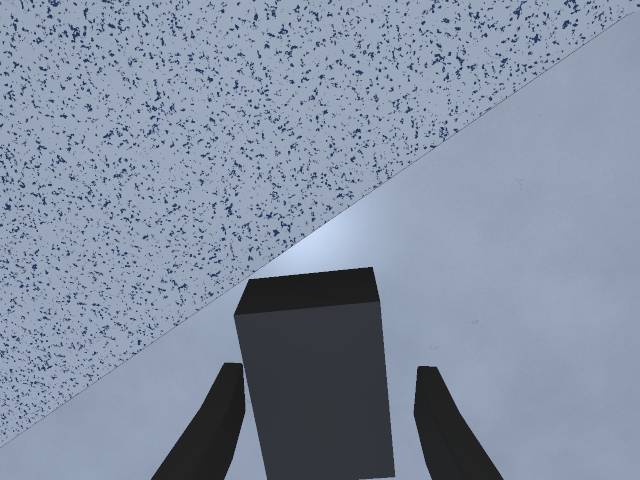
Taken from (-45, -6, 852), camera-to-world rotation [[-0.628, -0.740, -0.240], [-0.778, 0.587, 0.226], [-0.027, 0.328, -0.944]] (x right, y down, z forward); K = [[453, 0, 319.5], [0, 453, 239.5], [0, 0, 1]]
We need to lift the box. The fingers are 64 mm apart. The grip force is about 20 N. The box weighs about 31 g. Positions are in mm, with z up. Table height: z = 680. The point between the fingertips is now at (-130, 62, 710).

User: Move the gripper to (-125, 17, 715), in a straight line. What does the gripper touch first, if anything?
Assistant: The box
